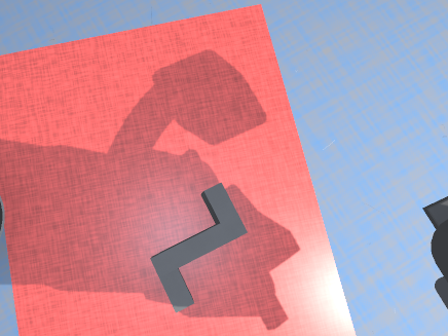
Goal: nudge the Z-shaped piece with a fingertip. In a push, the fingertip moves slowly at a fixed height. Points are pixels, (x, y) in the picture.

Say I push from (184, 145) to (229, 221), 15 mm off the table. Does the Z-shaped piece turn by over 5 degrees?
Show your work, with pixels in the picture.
In the picture, it goes mostly down.
The center of mass is at (197, 245).
The push's line passes right of the center of mass.
Pushing down, right of the center of mass, turns it clockwise.
Answer: Yes.
